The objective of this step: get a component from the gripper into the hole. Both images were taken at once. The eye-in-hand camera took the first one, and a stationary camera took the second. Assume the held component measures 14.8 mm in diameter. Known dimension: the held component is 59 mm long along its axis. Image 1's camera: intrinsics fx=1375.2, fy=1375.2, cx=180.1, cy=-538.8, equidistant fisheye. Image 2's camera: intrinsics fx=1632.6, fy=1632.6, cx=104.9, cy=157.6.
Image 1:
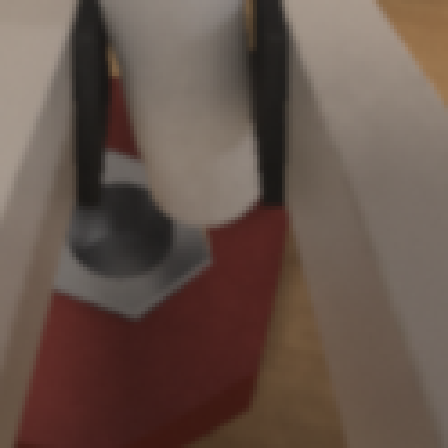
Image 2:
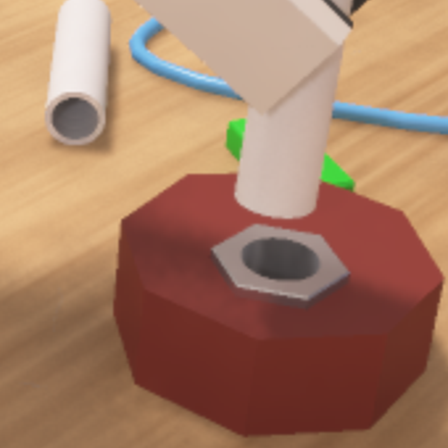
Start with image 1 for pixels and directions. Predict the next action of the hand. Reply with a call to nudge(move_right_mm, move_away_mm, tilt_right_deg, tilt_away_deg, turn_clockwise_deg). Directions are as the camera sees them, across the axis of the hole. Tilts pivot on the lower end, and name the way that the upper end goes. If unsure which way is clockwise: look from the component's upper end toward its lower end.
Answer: nudge(-11.7, 0.4, 5, 0, 0)
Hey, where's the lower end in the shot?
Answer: (205, 175)
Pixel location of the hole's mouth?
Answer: (120, 230)
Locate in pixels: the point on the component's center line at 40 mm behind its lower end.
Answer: (177, 23)
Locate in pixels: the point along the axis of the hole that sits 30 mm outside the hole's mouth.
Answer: (111, 141)
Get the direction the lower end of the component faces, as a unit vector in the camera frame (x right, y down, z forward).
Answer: [0.09, 0.81, 0.58]
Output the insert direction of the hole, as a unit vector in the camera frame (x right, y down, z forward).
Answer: [0.00, 0.81, 0.59]
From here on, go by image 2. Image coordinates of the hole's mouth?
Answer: (280, 259)
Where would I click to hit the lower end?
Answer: (275, 199)
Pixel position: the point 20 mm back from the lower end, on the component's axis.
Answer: (291, 98)
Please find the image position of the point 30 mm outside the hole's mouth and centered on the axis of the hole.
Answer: (300, 122)
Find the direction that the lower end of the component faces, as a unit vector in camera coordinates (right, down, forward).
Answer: [-0.11, 0.90, 0.41]
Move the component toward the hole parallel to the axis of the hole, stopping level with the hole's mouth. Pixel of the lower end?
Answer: (262, 288)
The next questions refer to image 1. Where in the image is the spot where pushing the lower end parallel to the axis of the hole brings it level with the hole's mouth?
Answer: (203, 230)
